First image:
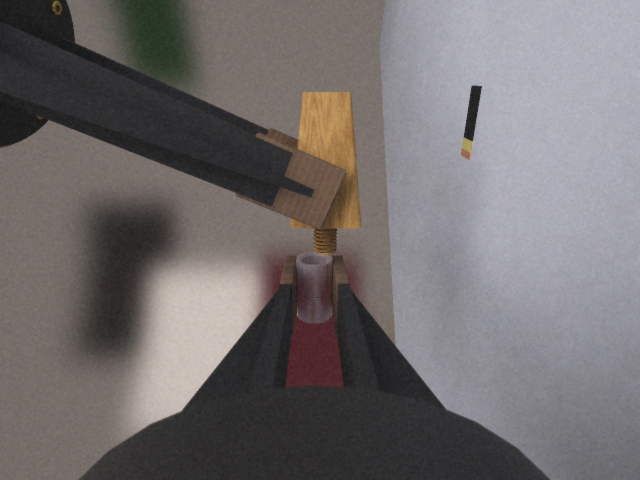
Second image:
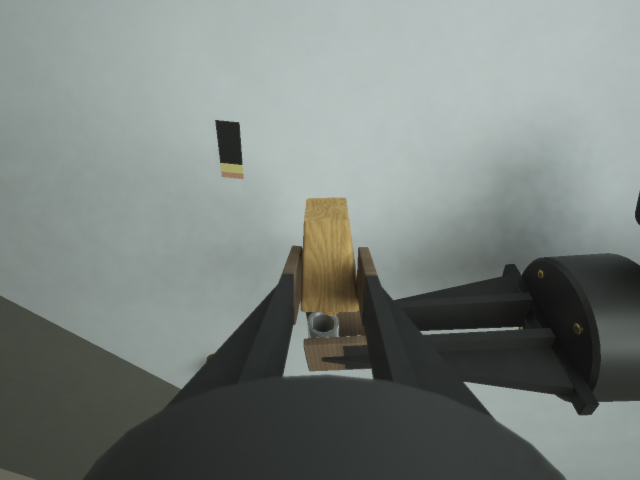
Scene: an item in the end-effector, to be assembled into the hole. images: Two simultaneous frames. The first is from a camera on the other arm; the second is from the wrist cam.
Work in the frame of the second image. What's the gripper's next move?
Swing the item's back end 2.6 degrees to the right, pivoting on its leading end. Shift the item 3.8 mm to the left and 4.5 mm toward the viewer. Then guide it straight in.
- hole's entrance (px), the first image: (314, 258)
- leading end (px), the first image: (325, 251)
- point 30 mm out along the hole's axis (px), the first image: (314, 191)
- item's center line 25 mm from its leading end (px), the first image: (325, 192)
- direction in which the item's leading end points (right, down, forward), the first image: [-0.01, 0.95, 0.30]
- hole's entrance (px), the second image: (323, 321)
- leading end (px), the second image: (330, 308)
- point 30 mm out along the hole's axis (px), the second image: (323, 280)
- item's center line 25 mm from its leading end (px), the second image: (329, 274)
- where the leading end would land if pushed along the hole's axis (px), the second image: (330, 315)
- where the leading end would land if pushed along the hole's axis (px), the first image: (325, 261)
